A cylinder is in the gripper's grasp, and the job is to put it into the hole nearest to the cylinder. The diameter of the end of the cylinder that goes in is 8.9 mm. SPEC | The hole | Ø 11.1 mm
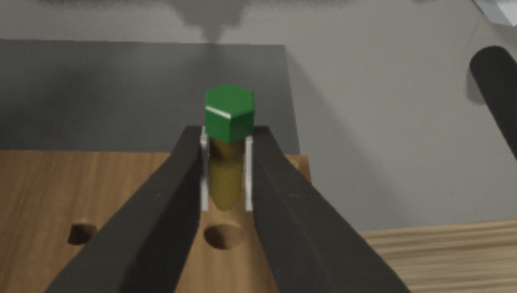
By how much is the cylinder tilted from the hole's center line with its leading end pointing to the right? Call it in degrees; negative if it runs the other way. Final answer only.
-1

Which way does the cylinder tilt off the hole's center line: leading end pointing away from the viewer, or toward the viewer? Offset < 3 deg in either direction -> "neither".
neither

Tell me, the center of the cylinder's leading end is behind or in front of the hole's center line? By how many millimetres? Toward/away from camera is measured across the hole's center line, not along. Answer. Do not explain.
behind, 2.7 mm

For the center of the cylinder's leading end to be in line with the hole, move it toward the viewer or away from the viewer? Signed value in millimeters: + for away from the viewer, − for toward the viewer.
-2.7
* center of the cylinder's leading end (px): (224, 205)
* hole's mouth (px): (223, 233)
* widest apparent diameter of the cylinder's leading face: 17 px
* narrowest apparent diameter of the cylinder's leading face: 13 px
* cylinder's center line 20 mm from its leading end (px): (227, 150)
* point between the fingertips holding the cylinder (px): (226, 157)
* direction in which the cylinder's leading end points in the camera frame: [-0.04, 0.79, 0.61]
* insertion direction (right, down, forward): [-0.03, 0.80, 0.60]
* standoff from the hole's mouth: 8.6 mm
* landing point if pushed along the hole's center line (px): (223, 226)
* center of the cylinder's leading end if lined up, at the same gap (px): (224, 212)
